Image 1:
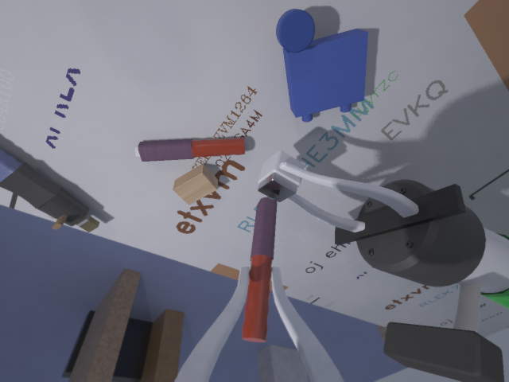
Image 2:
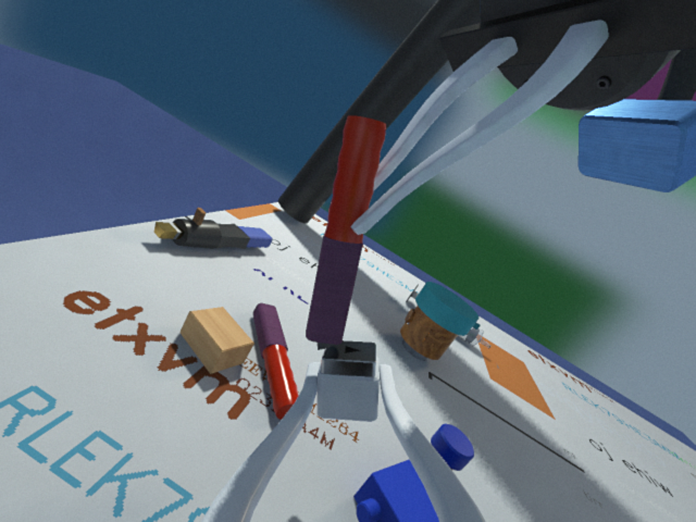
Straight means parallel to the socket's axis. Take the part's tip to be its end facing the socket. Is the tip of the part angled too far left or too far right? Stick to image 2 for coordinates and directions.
Too far left

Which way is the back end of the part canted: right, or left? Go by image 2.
It's canted right.

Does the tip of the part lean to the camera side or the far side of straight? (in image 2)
It leans to the far side, by 6°.

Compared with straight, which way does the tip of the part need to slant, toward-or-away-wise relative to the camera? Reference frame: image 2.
Toward the camera

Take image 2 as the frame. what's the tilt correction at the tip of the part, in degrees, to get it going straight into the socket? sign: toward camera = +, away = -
+6°

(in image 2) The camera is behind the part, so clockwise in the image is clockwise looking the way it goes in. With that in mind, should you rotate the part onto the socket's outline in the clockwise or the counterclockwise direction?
Rotate it in the clockwise direction.

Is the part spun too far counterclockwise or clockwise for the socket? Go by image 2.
Counterclockwise

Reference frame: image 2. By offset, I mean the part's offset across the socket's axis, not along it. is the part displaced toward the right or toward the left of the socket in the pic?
toward the left
